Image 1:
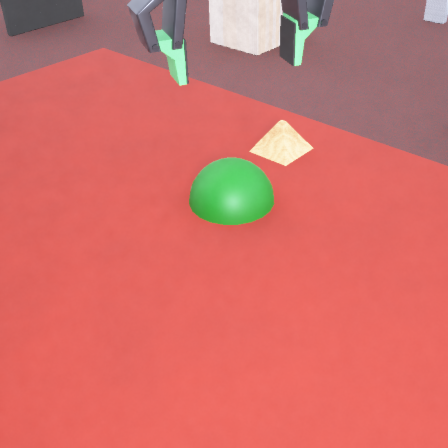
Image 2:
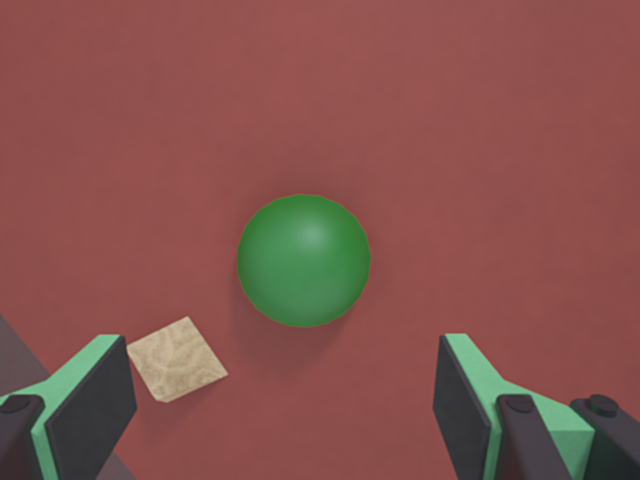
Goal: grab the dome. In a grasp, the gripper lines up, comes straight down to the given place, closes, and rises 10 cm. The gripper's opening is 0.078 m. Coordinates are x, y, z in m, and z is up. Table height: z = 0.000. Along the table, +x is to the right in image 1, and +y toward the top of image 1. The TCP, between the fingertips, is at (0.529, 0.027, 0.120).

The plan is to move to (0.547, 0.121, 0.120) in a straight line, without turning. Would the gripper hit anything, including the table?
No.
